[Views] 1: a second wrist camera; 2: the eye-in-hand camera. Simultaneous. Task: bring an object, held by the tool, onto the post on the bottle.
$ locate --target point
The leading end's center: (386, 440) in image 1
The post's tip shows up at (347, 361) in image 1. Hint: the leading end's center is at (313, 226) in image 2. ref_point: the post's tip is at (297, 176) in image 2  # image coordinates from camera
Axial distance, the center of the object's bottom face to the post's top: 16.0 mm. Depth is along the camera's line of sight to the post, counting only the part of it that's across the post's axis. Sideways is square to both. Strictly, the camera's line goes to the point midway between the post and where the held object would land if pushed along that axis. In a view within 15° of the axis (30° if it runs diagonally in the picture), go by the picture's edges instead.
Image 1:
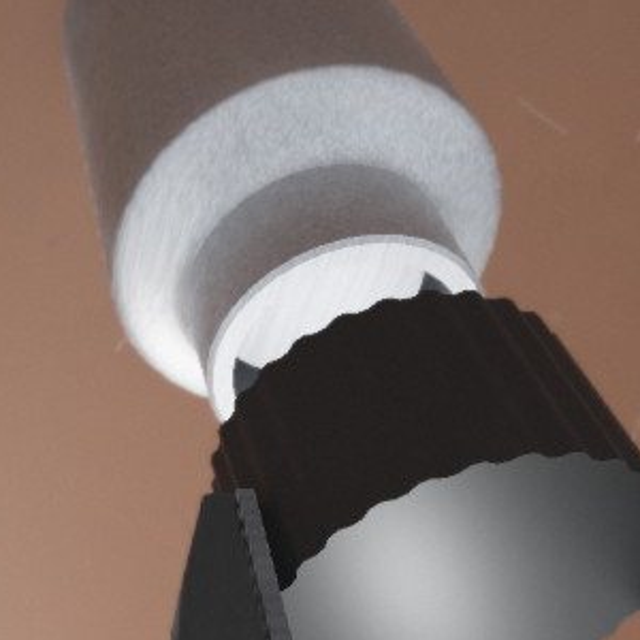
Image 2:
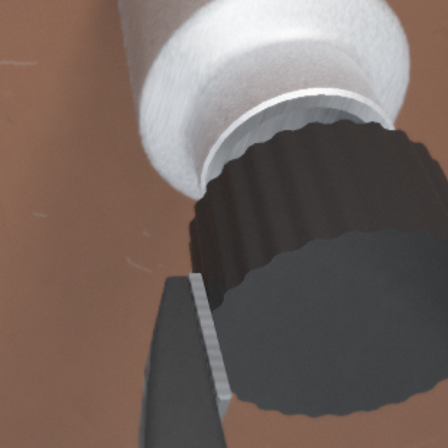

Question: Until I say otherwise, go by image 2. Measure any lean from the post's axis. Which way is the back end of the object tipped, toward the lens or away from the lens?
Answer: Toward the lens
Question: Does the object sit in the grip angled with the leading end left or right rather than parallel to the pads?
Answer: right
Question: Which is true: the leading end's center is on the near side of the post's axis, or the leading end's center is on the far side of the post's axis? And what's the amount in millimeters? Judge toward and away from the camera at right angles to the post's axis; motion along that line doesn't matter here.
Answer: 0.9 mm to the near side
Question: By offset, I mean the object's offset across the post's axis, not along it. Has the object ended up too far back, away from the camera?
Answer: No
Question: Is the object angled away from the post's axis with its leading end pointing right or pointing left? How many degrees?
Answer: 2° right
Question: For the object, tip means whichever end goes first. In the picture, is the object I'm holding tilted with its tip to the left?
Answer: No
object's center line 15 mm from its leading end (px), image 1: (427, 522)
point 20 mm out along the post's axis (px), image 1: (387, 458)
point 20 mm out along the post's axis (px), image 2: (323, 241)
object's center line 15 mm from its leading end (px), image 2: (330, 281)
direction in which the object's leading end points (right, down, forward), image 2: [0.03, -0.73, 0.68]
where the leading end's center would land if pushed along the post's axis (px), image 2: (293, 174)
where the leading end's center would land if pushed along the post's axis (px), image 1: (353, 363)
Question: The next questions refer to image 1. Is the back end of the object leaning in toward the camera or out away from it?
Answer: away
